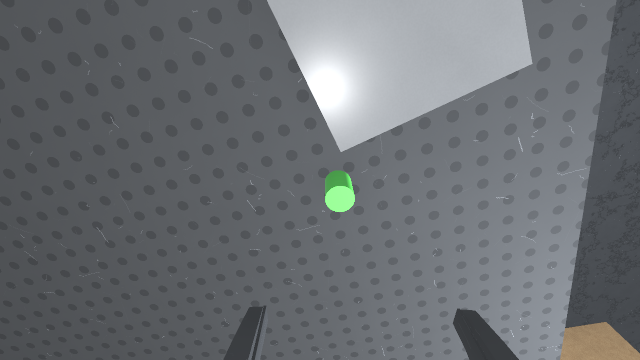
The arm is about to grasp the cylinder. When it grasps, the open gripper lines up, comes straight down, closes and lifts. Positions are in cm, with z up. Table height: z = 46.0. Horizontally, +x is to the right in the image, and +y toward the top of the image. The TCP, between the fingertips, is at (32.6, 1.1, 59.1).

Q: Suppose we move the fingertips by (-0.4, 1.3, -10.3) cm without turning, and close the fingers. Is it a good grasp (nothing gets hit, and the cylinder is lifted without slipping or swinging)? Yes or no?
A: Yes

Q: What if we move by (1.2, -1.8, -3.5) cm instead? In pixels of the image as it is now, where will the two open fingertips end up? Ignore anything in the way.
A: (300, 284) and (443, 286)

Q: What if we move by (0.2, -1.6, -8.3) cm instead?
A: (290, 234) and (405, 236)
